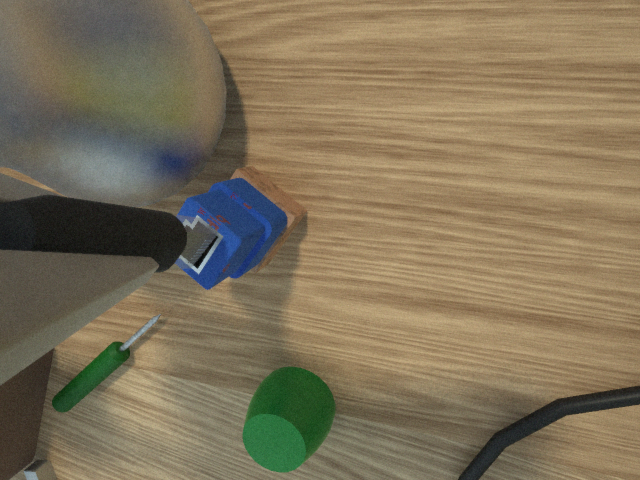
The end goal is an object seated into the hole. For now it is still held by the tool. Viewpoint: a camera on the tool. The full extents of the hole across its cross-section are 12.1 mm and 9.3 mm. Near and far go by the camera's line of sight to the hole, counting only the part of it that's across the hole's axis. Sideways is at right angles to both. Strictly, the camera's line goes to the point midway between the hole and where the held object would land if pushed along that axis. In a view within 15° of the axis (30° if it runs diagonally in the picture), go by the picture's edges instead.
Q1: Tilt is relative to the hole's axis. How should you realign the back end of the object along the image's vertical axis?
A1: Tilt it down
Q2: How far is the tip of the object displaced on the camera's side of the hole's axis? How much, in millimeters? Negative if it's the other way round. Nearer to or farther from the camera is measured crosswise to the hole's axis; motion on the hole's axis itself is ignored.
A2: 3.3
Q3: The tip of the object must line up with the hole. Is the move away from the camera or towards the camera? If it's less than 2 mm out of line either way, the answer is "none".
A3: Away
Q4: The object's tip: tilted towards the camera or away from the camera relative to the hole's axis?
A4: Away
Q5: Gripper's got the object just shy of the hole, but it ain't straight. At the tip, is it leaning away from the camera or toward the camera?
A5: Away
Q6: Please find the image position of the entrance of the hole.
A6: (198, 245)
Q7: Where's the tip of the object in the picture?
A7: (196, 243)
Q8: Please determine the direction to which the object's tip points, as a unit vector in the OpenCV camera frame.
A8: [0.22, 0.00, 0.97]
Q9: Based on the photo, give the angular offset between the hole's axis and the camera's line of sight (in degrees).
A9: 36.0°
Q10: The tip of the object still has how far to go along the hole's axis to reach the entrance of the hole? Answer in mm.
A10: 4.9 mm
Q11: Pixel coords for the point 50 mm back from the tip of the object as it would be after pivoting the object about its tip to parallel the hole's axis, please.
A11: (15, 324)
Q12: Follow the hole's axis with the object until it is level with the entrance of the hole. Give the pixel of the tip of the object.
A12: (206, 238)
